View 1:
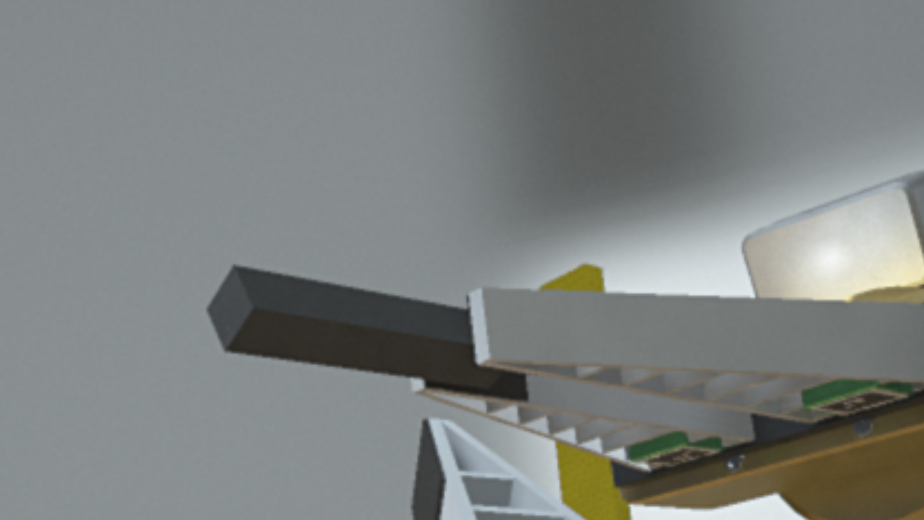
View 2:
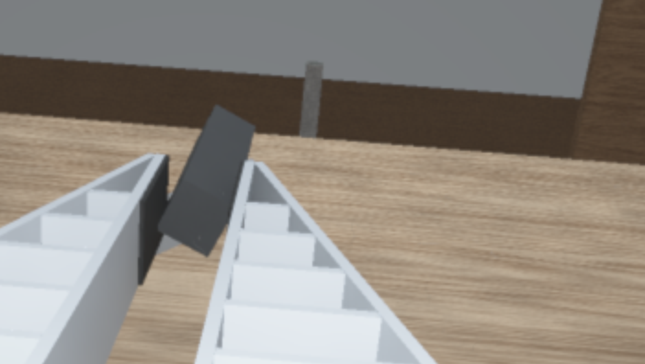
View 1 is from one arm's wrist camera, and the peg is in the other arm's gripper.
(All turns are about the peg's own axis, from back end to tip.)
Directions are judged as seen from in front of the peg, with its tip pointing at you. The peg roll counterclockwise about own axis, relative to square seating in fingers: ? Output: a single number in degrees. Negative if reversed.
25
